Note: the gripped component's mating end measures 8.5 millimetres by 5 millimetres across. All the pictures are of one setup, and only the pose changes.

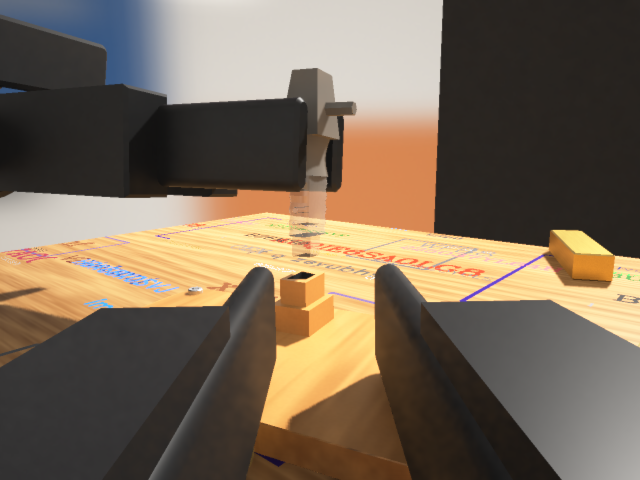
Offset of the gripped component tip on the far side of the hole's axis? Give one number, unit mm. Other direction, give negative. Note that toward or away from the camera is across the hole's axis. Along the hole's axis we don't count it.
1.9
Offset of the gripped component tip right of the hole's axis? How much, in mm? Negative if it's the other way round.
1.2
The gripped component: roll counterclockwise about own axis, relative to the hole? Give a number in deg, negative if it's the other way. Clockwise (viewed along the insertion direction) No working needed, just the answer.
0.9
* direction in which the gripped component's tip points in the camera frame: [-0.03, 0.99, 0.11]

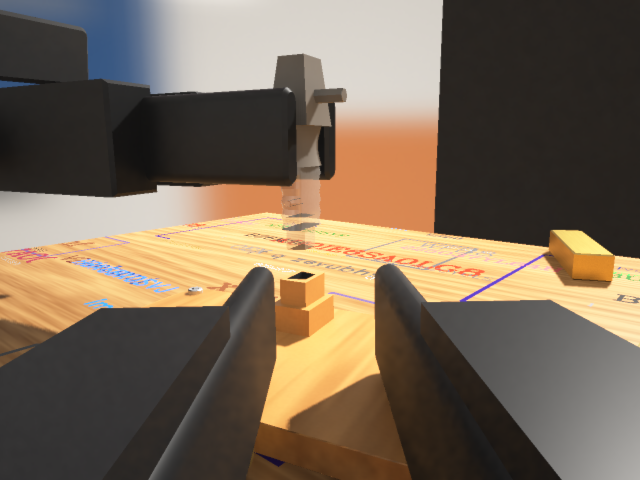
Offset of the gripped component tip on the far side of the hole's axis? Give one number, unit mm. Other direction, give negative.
0.0
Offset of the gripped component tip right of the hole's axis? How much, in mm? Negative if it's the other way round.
0.0
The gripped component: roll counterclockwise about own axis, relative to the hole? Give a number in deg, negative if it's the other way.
0.0
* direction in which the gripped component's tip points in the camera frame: [0.01, 0.98, 0.19]

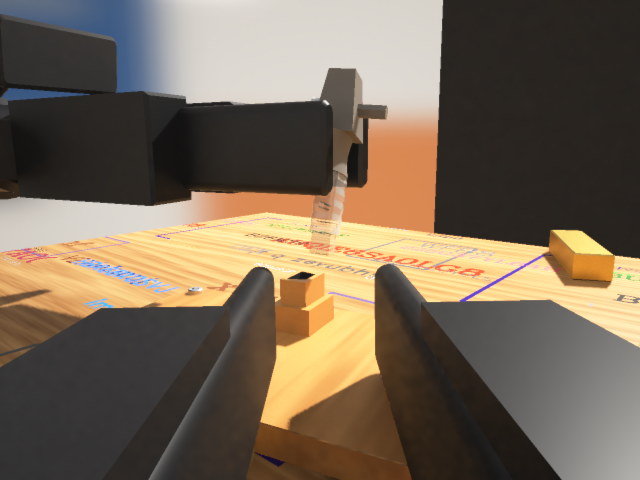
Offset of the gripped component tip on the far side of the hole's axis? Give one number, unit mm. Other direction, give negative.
-1.5
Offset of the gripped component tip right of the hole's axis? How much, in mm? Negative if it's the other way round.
5.5
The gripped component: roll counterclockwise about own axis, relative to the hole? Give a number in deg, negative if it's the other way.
9.5
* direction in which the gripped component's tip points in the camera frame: [-0.13, 0.99, 0.00]

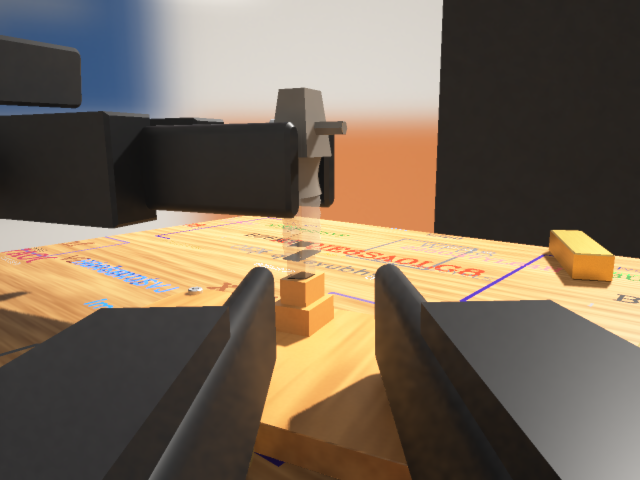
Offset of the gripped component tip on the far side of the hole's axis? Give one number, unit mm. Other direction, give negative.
0.0
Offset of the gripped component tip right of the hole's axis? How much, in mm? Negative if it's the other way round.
0.0
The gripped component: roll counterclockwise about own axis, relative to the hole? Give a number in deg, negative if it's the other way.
0.0
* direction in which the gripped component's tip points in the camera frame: [0.01, 0.98, 0.19]

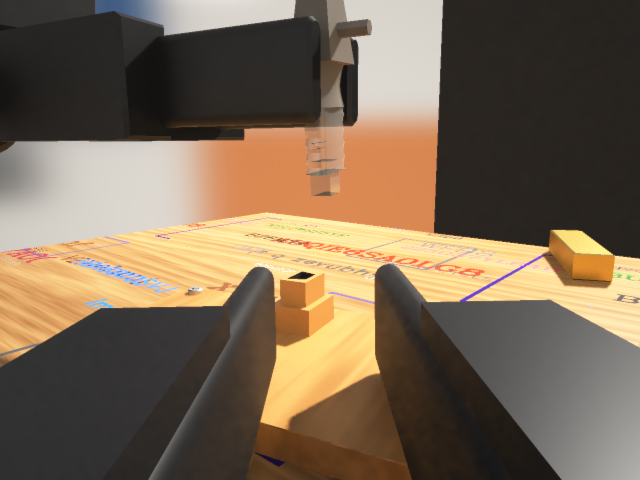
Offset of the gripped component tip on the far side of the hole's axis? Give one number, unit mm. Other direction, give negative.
-2.2
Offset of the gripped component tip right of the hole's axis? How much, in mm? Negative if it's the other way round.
6.8
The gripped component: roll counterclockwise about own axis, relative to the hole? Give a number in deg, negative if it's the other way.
0.0
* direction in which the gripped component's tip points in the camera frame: [0.04, 0.97, 0.25]

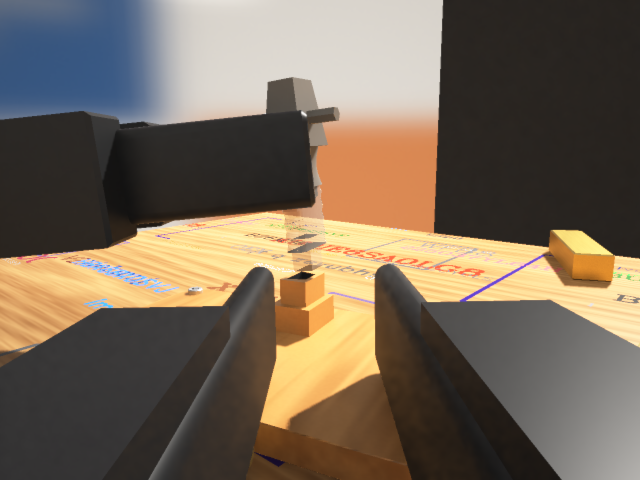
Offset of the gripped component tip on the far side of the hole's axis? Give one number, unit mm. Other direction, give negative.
-1.5
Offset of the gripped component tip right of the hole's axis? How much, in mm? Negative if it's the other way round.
2.0
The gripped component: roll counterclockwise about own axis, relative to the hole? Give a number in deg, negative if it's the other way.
-1.7
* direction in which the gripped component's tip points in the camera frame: [0.10, 0.98, 0.17]
